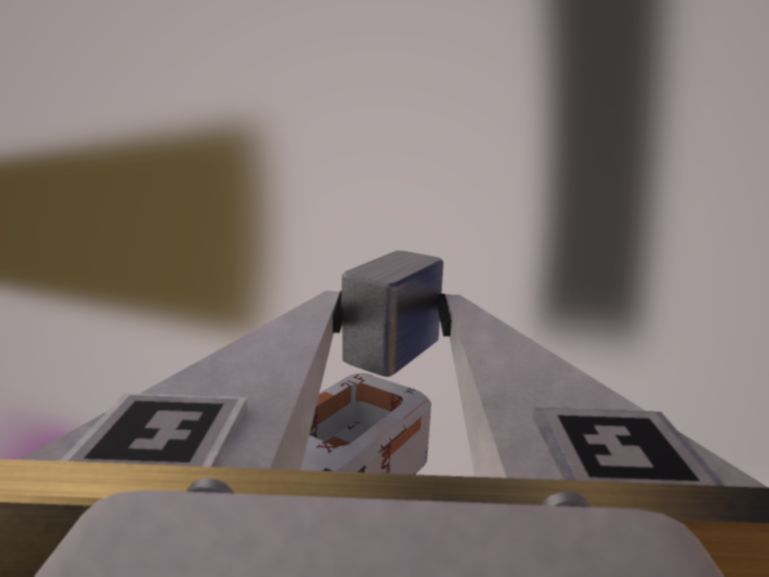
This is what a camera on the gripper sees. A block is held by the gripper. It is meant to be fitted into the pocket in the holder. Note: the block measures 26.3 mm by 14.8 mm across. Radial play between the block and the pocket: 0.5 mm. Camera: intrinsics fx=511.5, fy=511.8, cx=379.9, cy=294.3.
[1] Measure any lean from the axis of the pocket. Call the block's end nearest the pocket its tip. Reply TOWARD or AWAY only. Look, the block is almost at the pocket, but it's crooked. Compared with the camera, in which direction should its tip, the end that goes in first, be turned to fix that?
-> TOWARD
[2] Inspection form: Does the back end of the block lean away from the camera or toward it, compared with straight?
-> The back end leans 3° toward the camera.
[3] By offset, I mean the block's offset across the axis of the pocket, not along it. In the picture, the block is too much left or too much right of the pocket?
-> Too much right
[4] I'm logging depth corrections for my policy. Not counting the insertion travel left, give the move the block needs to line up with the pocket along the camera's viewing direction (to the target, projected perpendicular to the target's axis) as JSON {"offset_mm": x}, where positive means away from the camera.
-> {"offset_mm": -12.4}
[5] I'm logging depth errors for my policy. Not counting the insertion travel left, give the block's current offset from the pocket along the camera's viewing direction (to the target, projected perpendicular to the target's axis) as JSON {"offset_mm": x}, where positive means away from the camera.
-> {"offset_mm": 12.4}
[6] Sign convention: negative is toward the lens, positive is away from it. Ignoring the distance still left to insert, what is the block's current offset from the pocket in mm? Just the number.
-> 12.4
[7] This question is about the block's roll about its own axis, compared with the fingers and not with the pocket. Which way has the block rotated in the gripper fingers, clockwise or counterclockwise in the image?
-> Clockwise
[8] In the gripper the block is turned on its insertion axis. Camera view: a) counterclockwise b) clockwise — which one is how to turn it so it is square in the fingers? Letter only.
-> a
